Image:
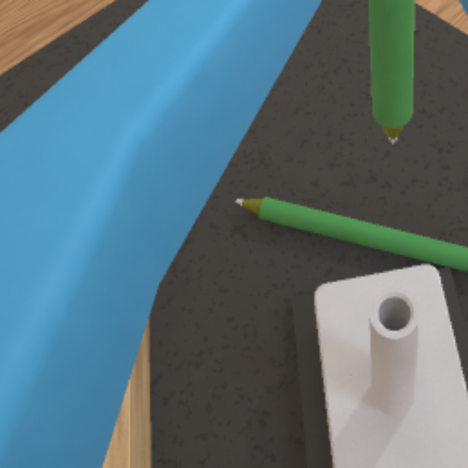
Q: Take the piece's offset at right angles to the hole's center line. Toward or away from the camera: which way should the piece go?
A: Toward the camera
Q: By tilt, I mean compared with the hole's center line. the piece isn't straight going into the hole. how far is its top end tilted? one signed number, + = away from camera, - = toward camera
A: -2°
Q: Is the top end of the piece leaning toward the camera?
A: Yes
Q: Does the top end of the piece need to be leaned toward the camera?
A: No
